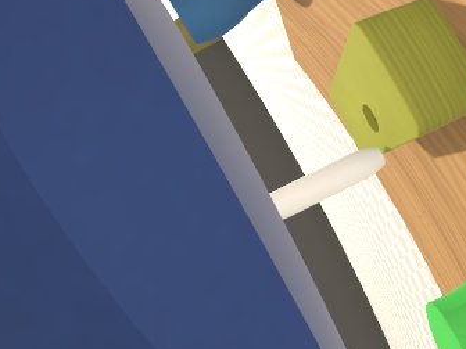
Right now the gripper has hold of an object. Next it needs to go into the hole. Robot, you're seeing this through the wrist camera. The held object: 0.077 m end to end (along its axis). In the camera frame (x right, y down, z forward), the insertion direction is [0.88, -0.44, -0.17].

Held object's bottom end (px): (380, 155)
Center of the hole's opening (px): (370, 118)
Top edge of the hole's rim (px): (363, 104)
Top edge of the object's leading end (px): (375, 147)
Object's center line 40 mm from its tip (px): (281, 204)
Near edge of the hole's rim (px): (374, 115)
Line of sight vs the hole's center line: 73°
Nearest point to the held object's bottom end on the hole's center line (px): (364, 121)
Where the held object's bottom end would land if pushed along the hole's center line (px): (386, 152)
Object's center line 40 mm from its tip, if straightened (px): (282, 204)

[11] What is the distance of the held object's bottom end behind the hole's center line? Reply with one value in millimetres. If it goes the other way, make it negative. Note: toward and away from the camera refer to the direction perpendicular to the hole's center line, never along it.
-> 2

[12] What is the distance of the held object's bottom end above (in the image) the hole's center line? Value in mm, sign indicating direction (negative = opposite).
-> -14

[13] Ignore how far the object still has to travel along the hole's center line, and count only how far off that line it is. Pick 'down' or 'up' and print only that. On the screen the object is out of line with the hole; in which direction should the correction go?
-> up
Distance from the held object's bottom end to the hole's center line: 14 mm
